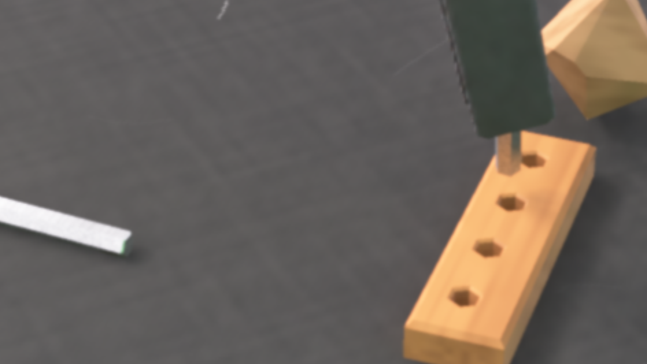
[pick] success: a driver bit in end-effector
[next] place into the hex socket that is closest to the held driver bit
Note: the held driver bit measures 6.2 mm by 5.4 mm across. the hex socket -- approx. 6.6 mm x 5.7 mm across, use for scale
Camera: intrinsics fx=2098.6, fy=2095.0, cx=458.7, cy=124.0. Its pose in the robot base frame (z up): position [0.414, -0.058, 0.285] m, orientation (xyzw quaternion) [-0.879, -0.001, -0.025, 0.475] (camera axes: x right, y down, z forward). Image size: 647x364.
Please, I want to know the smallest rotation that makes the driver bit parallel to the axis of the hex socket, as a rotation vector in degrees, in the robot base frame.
[-15, 3, 0]
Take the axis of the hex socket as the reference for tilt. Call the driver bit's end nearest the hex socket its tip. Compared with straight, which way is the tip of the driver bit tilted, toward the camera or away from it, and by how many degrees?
Away from the camera, 15°
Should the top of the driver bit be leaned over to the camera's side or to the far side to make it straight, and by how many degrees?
To the far side, 15 degrees.
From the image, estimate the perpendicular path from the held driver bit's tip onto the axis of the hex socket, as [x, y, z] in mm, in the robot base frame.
[1.1, -3.9, 0.0]
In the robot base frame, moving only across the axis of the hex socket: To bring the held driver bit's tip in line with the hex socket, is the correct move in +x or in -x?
+x
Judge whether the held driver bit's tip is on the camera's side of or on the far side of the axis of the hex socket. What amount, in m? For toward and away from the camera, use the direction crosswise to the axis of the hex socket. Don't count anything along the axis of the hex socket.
Far side, 0.004 m
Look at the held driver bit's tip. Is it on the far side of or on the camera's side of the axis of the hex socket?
Far side
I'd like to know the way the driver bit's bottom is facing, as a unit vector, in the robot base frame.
[0.06, 0.26, -0.96]
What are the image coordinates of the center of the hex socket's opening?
(512, 201)
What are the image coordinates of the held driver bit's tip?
(508, 167)
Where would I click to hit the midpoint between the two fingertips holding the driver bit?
(508, 107)
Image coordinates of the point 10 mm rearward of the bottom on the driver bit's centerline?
(508, 138)
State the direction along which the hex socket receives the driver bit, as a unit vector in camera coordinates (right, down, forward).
[-0.04, 0.84, 0.55]
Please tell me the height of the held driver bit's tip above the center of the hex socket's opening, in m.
0.007 m
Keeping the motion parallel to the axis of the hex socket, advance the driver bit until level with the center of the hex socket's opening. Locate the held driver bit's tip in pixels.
(506, 191)
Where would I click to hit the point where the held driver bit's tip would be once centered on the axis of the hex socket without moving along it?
(513, 177)
